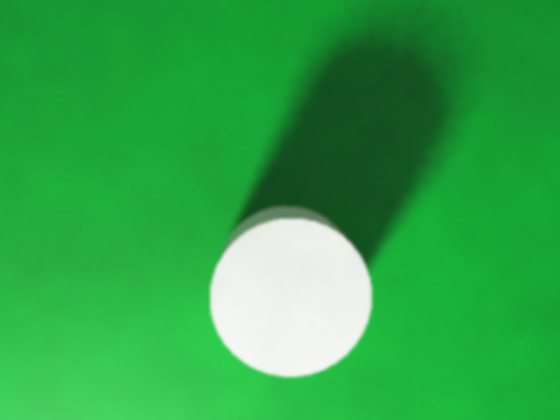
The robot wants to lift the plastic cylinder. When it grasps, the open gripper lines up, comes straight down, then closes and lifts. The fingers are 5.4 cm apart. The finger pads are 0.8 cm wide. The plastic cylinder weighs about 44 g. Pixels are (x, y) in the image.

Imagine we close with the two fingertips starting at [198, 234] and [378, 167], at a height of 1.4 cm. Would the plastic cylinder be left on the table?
Yes
